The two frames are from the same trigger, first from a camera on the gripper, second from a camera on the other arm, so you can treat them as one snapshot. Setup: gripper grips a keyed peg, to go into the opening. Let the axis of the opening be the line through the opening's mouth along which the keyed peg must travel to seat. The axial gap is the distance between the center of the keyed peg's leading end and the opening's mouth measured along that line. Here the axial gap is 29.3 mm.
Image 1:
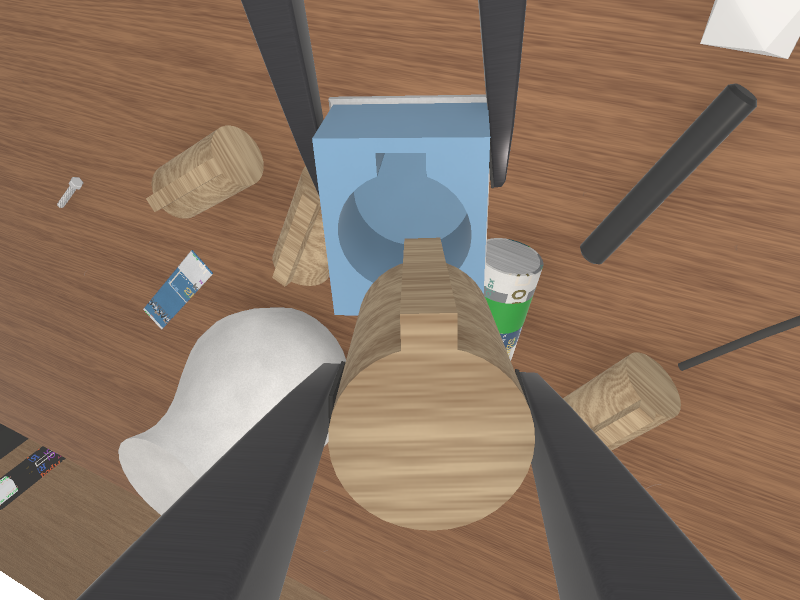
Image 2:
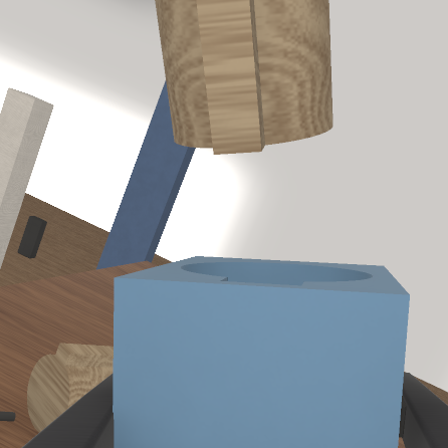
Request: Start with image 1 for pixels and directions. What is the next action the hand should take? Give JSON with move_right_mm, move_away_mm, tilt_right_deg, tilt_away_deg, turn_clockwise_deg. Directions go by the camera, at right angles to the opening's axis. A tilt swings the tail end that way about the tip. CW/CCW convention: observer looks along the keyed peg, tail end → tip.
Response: {"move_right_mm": -9.1, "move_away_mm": -9.2, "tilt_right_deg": -2, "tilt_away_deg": 18, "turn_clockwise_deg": 0}
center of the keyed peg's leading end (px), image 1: (424,323)
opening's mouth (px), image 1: (404,235)
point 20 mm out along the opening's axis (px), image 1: (397,271)
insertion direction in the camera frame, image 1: [0.10, -0.56, 0.82]
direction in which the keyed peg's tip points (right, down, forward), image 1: [0.02, -0.29, 0.96]
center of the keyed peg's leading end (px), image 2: (253,131)
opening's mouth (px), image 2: (276,270)
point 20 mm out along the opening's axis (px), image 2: (280,172)
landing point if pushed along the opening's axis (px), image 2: (247,264)
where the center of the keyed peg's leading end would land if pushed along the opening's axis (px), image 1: (430,266)

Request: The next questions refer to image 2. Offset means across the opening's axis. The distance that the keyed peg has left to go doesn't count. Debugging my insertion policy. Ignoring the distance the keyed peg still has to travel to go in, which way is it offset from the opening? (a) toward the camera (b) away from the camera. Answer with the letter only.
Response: b

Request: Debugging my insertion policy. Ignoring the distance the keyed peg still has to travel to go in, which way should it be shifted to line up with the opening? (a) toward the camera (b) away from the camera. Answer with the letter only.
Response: a
